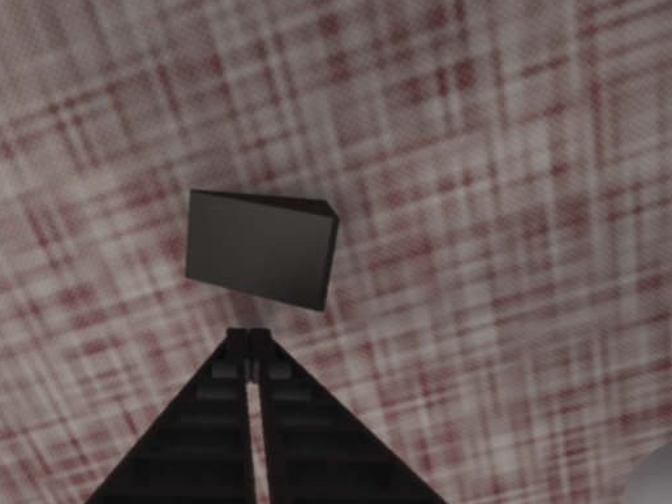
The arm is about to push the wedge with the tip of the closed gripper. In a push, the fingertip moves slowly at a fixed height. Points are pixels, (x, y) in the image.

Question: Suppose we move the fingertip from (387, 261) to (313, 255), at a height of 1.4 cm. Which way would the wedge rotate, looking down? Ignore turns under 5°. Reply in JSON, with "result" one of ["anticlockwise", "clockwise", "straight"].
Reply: {"result": "straight"}

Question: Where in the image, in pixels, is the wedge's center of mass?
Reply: (272, 247)

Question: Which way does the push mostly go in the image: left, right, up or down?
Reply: left
